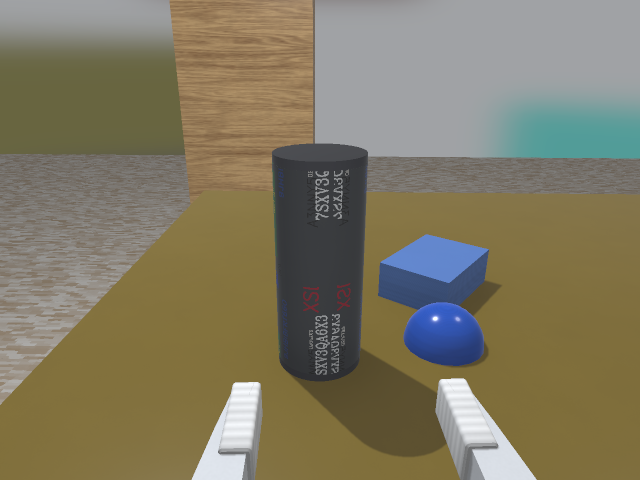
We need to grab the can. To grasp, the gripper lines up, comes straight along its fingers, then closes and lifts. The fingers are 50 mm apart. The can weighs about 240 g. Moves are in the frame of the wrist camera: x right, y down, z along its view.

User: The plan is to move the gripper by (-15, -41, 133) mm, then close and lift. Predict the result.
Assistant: A finger hits the can on the way in.

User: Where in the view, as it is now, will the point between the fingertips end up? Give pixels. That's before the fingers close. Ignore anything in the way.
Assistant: (309, 246)

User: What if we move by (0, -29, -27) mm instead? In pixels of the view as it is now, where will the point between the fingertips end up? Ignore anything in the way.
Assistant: (357, 308)

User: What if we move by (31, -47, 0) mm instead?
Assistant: (456, 231)

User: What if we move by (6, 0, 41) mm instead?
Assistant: (358, 360)
